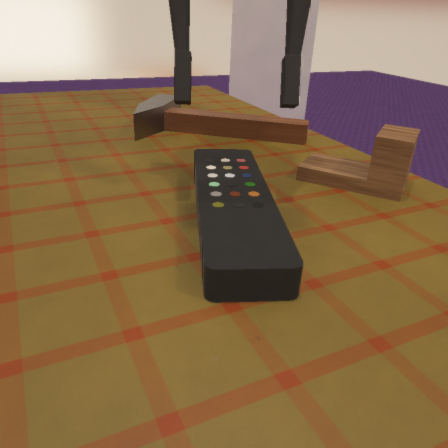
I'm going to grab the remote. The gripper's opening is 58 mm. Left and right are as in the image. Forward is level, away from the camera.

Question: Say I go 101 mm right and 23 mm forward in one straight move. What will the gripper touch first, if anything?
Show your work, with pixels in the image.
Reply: Path of the gripper's tip: (236, 104) to (380, 103)
Height above the table: 68 mm to 68 mm
Nothing is in the way.
Answer: Nothing
